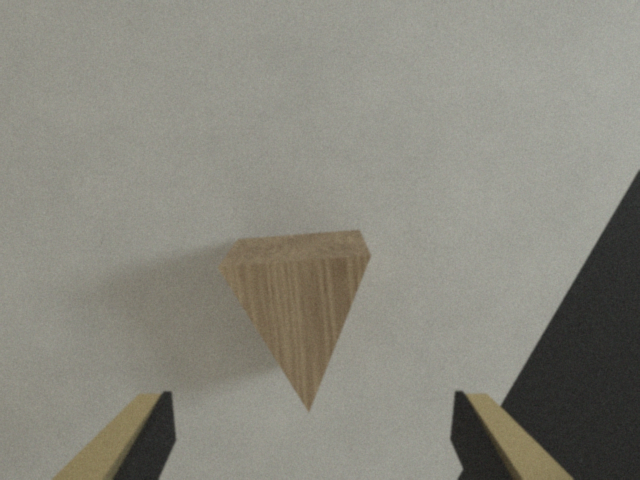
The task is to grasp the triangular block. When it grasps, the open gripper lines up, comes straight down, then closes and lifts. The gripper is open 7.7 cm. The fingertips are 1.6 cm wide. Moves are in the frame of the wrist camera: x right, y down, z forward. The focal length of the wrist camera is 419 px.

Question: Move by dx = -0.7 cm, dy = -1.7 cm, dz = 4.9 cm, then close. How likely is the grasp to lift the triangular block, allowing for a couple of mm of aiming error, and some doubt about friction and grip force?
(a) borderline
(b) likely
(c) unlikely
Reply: c

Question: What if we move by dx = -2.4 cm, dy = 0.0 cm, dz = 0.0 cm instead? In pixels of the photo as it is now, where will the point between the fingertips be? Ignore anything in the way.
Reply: (227, 413)

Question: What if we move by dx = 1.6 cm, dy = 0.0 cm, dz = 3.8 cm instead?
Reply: (360, 372)
